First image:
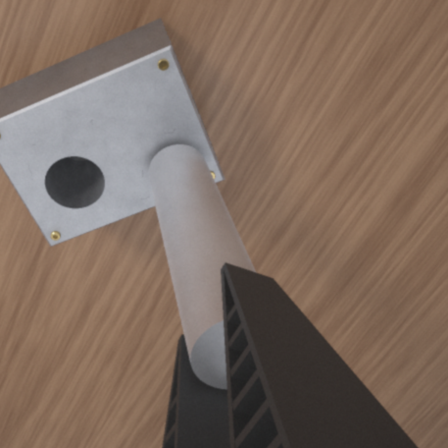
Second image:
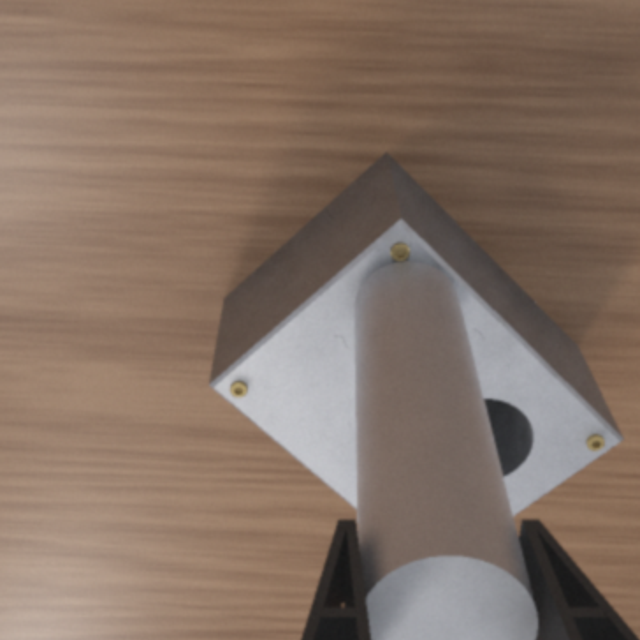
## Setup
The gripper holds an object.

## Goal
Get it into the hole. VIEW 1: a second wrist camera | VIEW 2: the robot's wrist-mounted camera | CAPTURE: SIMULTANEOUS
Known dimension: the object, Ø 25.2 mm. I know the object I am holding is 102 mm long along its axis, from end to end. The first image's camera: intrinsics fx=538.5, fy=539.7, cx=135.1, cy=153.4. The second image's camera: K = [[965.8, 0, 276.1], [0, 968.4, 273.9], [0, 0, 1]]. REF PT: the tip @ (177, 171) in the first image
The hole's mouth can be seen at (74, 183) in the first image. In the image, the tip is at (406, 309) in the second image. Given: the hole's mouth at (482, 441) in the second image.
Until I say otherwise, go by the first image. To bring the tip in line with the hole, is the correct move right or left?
left
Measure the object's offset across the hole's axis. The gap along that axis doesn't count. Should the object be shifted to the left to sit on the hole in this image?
Yes
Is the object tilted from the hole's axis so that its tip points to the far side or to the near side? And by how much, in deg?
far side, 1°
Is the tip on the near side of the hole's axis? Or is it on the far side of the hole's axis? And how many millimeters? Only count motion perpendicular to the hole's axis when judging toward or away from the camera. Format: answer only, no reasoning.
near side, 4 mm
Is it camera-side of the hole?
Yes.
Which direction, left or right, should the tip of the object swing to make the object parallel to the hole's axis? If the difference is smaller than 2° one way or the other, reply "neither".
right
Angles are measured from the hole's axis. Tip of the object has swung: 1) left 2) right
1
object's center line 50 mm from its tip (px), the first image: (200, 237)
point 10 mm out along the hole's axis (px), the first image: (73, 195)
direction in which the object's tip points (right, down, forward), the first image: [-0.08, -0.43, 0.90]
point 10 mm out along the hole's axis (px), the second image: (489, 465)
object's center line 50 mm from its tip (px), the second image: (421, 424)
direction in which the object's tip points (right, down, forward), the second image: [0.07, -0.41, 0.91]
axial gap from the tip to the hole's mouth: 2 mm
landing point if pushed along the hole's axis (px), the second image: (405, 306)
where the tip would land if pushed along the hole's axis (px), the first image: (177, 169)
